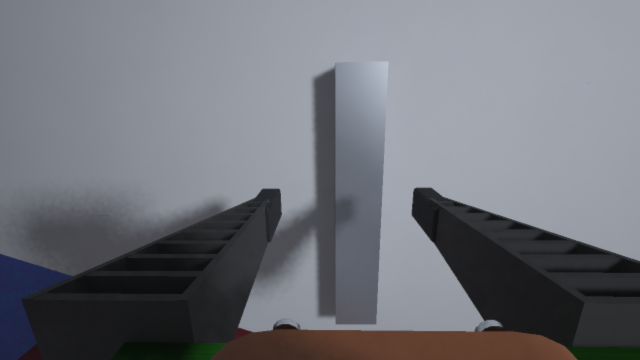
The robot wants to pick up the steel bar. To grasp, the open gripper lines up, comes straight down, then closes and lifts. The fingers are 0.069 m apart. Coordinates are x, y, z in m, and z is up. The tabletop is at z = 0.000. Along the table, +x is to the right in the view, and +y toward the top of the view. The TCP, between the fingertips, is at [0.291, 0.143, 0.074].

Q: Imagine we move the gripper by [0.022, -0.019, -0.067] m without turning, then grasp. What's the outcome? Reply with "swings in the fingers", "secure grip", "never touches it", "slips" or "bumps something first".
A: secure grip

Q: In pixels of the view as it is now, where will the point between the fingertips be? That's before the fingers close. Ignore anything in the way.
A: [368, 196]
